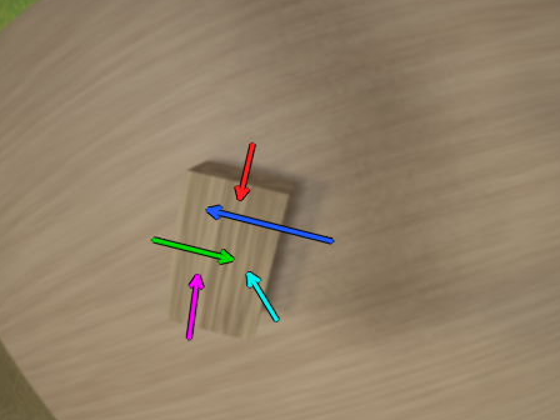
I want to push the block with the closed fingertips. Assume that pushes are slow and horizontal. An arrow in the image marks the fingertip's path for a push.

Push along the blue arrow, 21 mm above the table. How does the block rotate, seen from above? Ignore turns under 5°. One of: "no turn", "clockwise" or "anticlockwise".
anticlockwise
